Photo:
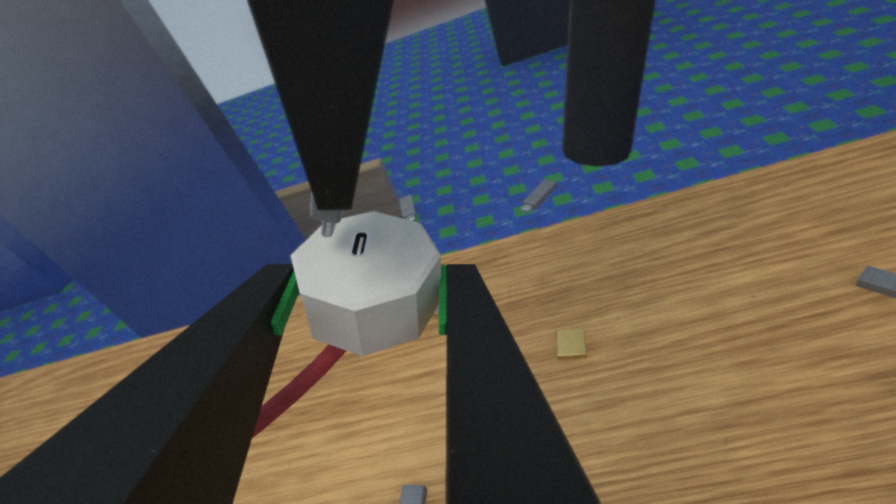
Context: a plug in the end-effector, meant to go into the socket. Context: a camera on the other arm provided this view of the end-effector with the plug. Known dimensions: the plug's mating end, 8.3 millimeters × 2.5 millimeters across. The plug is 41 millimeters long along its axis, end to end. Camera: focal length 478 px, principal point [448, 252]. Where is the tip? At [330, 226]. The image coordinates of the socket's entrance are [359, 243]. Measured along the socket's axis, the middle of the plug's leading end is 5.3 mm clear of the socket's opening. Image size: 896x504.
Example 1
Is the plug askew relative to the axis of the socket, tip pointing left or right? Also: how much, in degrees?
12° left
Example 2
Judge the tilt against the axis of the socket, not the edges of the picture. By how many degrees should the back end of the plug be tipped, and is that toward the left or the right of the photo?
12°, toward the left.
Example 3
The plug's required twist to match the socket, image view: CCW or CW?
CCW
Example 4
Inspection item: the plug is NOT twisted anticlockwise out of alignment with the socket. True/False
True
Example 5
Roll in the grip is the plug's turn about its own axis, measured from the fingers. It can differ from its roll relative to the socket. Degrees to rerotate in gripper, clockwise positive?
-13°
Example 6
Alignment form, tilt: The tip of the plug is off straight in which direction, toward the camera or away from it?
The tip is off straight by 9° away from the camera.
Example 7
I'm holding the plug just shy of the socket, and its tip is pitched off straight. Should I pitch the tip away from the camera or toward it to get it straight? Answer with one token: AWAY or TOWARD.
TOWARD
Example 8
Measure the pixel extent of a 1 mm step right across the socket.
4.3
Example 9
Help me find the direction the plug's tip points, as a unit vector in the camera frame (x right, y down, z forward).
[-0.24, 0.68, 0.69]
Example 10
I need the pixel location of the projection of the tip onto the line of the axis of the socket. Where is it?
[356, 225]
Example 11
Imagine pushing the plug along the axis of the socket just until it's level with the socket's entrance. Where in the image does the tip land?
[333, 243]
